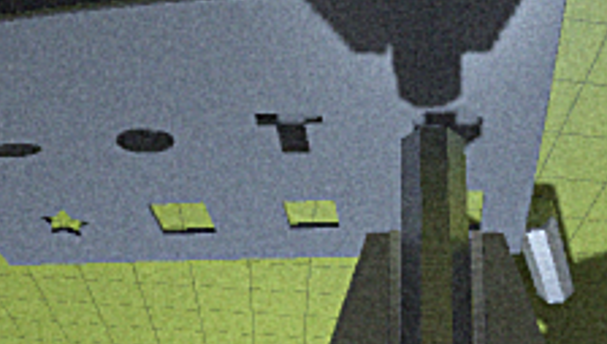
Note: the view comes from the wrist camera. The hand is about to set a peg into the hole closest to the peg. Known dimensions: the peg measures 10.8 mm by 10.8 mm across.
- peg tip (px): (432, 143)
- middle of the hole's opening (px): (448, 129)
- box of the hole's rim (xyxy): [414, 108, 482, 149]
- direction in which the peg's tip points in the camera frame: [0.00, -0.88, 0.47]
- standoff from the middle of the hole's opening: 7.8 mm
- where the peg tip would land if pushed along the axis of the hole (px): (431, 108)

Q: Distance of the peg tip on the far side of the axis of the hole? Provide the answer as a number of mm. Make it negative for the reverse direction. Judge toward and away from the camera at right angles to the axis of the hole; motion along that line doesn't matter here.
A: -6.2

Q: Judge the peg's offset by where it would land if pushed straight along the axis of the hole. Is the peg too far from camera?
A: No

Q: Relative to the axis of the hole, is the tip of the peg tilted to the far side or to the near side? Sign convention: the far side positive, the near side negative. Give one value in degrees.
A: 1

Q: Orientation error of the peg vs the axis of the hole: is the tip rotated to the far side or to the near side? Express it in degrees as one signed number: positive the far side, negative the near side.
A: 1

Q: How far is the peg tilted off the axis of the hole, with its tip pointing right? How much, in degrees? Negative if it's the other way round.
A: 1

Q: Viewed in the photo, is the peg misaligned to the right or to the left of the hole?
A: Left
